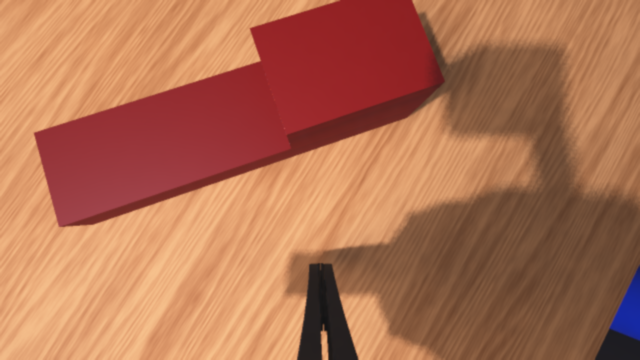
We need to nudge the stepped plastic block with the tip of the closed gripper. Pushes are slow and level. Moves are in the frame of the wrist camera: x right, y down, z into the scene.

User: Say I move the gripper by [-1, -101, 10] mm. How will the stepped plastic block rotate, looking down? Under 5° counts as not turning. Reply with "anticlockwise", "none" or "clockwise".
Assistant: anticlockwise
